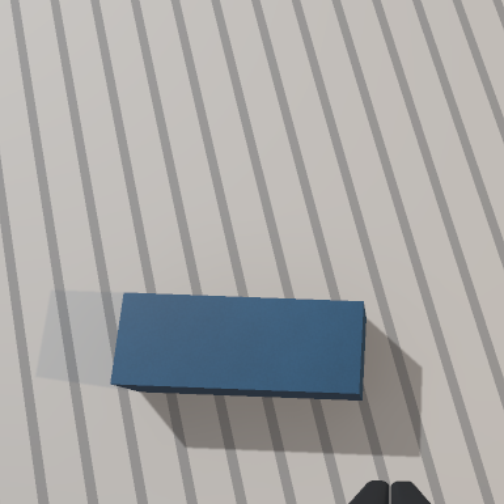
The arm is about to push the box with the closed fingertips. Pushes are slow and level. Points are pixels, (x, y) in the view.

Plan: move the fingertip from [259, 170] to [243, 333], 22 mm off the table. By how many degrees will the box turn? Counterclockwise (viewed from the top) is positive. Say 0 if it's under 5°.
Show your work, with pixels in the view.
In the view, it goes mostly down.
The center of mass is at [247, 348]. Projected to the push's height, it's at [242, 344].
The push's line passes through the center of mass.
Pushing down, through the center of mass, slides it with almost no turn.
Answer: 0
